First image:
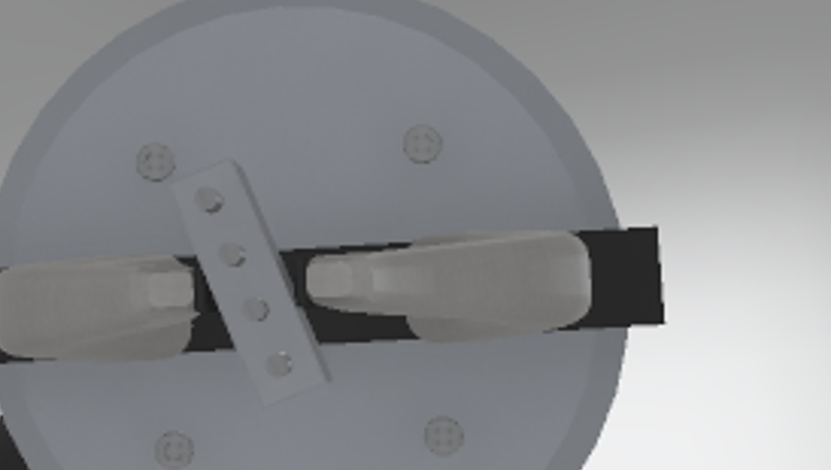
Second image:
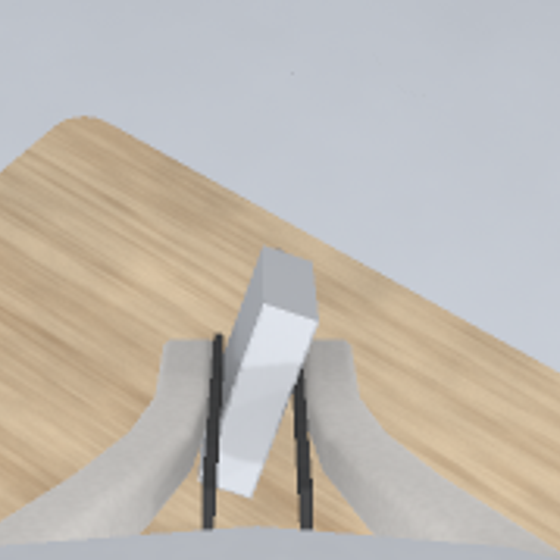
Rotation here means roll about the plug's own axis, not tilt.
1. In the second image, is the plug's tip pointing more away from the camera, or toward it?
Away

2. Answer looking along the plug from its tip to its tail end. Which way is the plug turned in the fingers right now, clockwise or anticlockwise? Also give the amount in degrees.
Anticlockwise, 19 degrees

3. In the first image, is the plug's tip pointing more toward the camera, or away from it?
Toward

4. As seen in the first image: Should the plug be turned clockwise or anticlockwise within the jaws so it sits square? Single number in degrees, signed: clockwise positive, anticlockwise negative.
19
